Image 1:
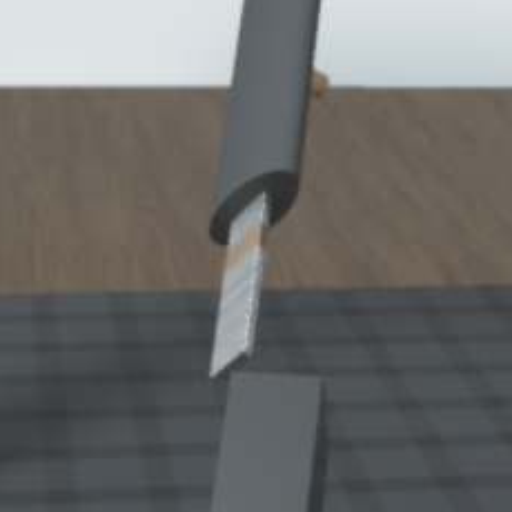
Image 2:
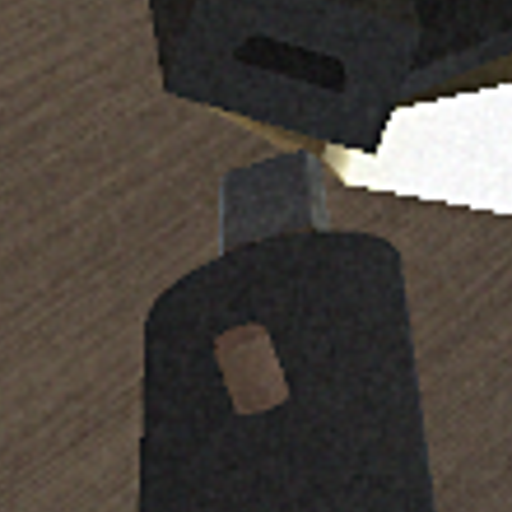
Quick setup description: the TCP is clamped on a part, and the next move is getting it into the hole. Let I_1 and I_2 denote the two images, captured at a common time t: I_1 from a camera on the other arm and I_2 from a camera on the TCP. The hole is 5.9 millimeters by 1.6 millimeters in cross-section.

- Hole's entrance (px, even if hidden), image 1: (282, 410)
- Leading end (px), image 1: (232, 366)
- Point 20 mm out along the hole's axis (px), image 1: (310, 197)
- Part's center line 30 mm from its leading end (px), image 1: (270, 80)
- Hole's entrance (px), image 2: (293, 61)
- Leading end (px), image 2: (267, 169)
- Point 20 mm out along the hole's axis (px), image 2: (334, 208)
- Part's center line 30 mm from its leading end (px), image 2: (279, 430)
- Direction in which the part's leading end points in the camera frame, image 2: [-0.03, -0.46, 0.89]
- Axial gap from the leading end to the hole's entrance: 3.7 mm
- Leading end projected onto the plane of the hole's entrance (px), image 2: (260, 143)
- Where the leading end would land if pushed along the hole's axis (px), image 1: (226, 408)
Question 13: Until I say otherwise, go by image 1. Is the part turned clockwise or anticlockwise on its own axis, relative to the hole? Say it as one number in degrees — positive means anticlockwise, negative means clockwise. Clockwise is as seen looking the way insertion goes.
37
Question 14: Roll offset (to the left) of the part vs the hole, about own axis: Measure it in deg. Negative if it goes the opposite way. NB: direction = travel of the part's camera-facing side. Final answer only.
-37
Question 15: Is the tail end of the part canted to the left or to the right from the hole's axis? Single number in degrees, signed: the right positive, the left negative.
-1
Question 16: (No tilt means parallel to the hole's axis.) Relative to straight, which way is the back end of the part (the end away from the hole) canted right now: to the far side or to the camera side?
Far side
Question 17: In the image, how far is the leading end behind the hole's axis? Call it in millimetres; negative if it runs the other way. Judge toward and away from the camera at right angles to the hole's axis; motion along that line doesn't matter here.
0.9
